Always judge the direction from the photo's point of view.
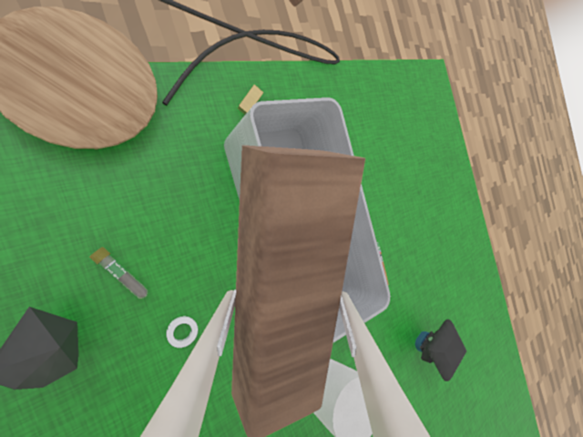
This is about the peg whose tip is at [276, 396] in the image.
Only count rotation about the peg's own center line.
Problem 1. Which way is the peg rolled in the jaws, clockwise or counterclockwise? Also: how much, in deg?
Counterclockwise, 28°
